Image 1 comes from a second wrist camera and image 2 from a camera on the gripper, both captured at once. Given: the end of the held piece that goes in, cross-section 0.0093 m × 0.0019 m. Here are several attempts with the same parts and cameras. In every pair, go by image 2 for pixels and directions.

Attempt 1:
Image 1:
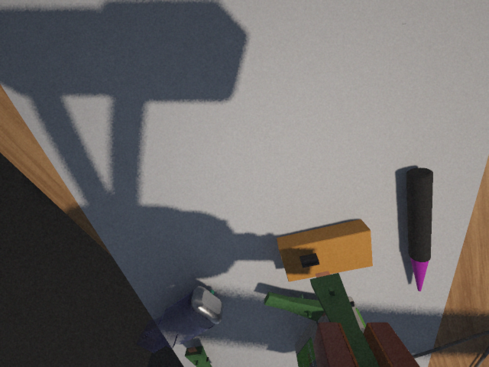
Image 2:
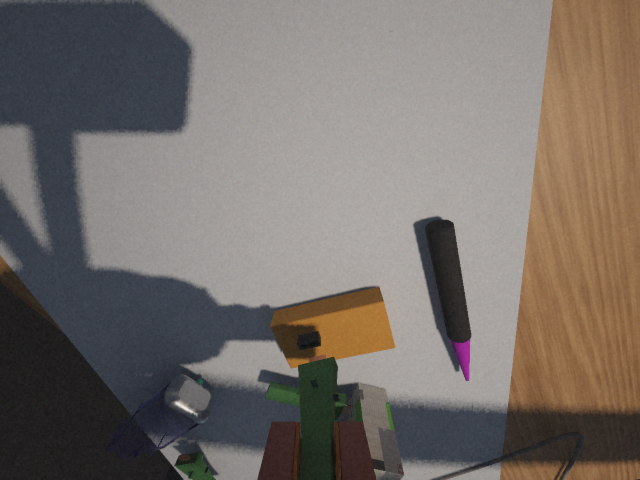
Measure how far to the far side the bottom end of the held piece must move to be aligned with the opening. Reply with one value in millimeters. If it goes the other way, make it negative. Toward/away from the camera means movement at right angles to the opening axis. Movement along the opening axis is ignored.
0.8
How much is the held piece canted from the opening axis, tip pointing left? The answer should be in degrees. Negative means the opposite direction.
1
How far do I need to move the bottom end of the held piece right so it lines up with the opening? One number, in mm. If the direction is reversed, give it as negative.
-5.3
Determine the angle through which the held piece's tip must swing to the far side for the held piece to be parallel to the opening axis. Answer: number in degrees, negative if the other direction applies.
-2
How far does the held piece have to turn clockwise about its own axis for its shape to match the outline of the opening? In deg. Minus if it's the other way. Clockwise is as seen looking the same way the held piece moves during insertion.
1
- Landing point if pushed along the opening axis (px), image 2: (318, 344)
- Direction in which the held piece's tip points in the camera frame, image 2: [0.00, -0.39, 0.92]

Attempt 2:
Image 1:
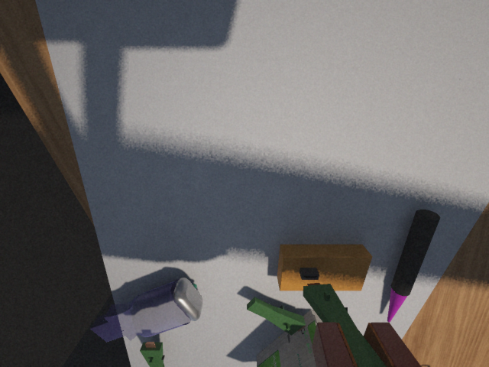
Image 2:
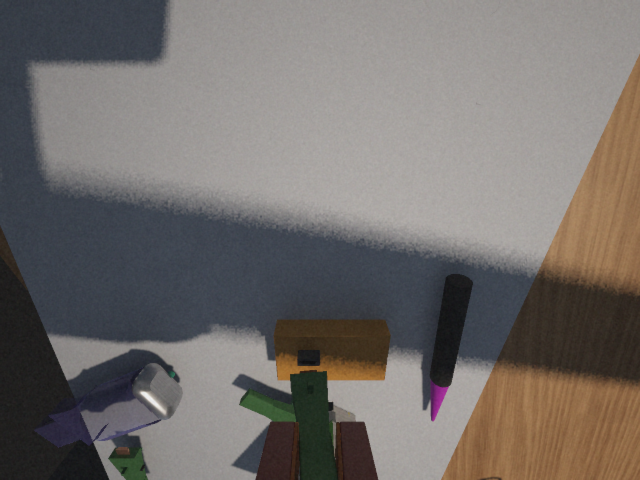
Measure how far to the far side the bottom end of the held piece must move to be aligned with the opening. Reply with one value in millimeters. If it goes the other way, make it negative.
0.0
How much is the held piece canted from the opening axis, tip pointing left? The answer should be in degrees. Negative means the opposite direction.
6
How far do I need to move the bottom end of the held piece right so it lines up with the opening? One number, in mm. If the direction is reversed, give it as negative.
0.0
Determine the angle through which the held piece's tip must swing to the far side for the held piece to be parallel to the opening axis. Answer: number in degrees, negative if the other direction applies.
-14
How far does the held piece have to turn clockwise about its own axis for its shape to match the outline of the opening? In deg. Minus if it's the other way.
0
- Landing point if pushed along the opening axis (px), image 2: (308, 362)
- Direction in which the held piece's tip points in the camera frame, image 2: [-0.11, -0.17, 0.98]

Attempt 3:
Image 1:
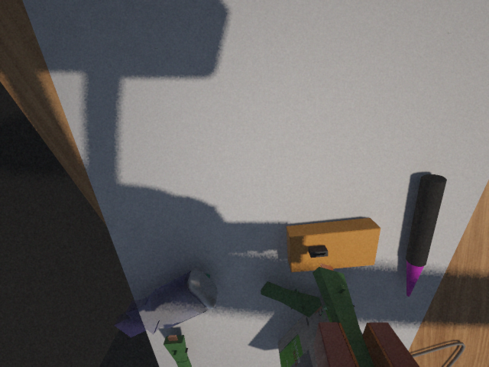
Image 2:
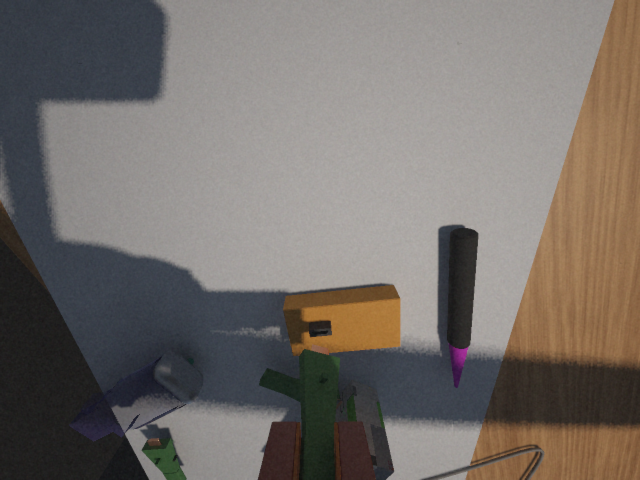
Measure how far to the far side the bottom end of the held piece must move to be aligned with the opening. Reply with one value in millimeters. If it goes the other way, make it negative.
1.5
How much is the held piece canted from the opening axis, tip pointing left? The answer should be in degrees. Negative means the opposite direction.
-1
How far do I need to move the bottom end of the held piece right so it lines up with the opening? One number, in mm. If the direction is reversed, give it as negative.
0.3
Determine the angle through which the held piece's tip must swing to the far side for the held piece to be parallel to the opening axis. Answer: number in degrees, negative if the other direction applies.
11
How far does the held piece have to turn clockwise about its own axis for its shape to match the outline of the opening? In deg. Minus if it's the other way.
-30
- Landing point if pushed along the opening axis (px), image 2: (319, 330)
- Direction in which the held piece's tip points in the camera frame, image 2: [0.02, -0.56, 0.82]

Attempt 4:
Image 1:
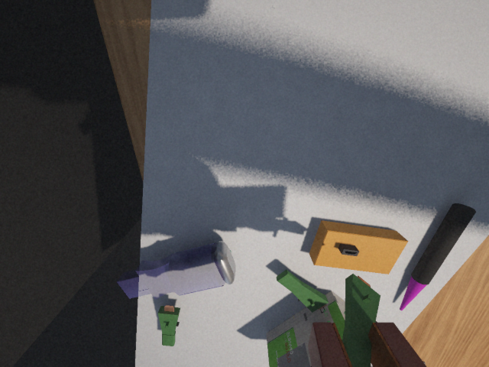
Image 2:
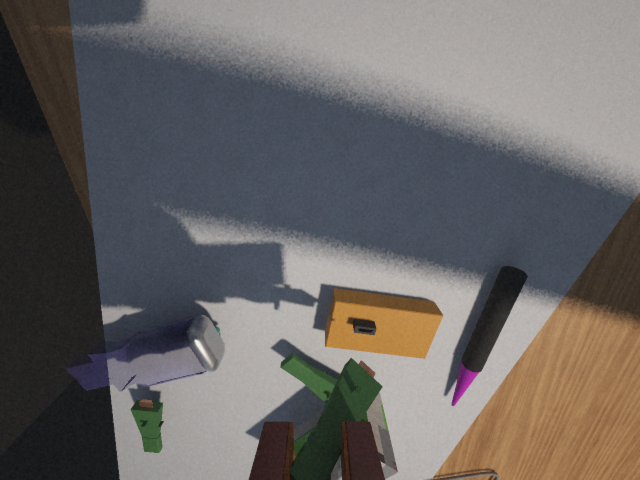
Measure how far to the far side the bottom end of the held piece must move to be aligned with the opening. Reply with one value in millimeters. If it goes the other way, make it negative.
-2.2
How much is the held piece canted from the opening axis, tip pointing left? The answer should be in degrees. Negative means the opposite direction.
-31
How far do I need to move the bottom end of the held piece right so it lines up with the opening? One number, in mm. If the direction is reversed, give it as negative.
2.8
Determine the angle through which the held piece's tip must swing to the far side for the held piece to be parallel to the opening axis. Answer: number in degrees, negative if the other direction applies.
-8
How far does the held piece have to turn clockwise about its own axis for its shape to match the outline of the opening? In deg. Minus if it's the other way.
-18
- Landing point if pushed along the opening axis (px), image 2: (361, 334)
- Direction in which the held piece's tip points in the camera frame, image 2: [0.53, -0.33, 0.78]
